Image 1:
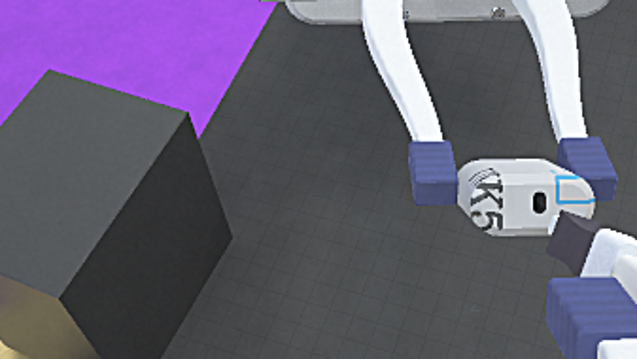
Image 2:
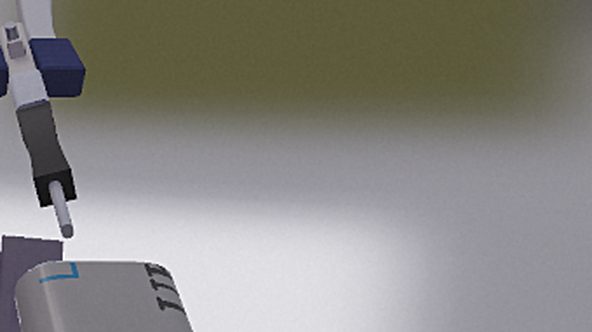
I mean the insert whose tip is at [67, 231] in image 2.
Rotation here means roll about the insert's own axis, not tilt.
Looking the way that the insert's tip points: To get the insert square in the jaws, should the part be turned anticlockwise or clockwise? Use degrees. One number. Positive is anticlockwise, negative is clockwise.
20

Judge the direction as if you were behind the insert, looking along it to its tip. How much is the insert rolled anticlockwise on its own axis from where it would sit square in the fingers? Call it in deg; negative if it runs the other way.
-20
